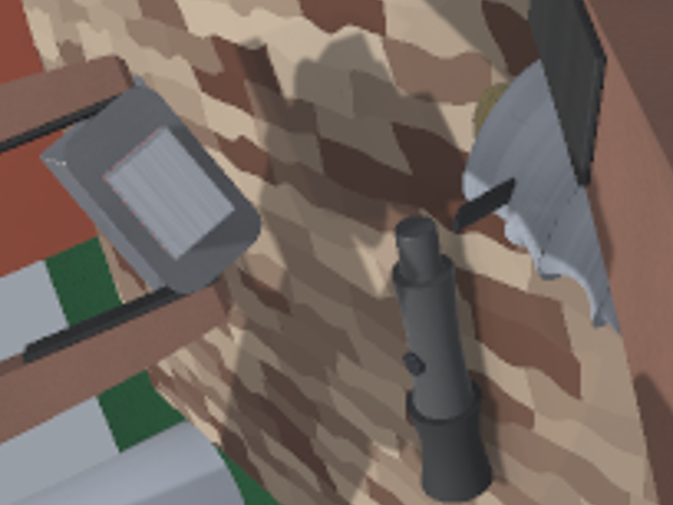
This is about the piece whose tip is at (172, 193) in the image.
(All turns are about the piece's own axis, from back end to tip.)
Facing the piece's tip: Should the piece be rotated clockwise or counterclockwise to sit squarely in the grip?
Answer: clockwise
